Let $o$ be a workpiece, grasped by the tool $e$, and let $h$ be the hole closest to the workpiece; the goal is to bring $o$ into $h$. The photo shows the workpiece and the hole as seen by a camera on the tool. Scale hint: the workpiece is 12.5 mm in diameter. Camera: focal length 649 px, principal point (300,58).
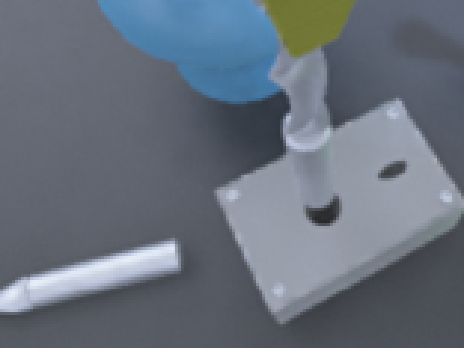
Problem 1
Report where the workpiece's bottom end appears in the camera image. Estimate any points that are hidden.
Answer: (316,190)
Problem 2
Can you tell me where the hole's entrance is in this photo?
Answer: (323,207)
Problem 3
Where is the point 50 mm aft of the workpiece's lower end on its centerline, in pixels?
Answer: (308,138)
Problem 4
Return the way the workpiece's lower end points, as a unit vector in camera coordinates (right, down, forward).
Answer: [0.07, 0.46, 0.88]
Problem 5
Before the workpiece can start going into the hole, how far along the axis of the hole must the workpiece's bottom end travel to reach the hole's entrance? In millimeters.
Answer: Can't tell exactly when looking along the axis: probably 0 to 20 mm. A side view would settle it.
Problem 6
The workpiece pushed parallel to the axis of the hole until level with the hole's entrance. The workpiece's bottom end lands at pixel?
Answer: (318,199)
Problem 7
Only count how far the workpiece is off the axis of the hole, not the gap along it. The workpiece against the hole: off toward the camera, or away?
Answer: away
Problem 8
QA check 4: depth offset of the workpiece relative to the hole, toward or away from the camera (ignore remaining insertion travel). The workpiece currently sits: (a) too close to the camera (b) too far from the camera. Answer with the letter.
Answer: b
